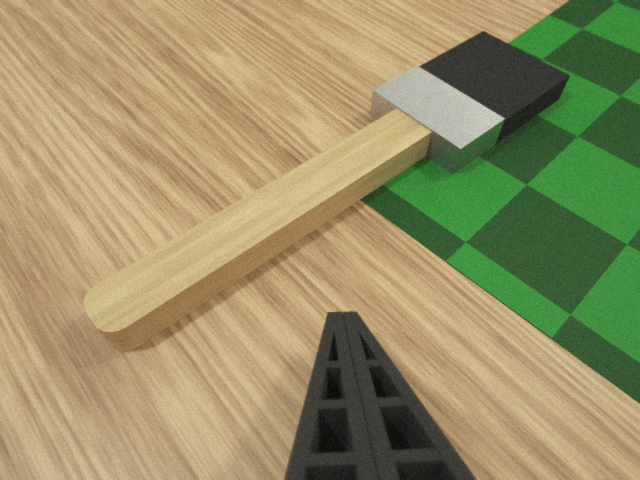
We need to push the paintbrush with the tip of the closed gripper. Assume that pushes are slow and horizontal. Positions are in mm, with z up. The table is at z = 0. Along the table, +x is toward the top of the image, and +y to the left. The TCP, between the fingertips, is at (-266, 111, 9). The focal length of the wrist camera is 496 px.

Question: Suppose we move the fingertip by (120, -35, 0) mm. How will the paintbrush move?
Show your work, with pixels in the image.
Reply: The push goes from (342, 332) to (416, 75).
In the image, it goes mostly up.
The center of mass is at (396, 140). Projected to the push's height, it's at (397, 135).
The push's line passes through the center of mass.
Pushing up, through the center of mass, slides it with almost no turn.
Answer: It slides along with almost no turn.
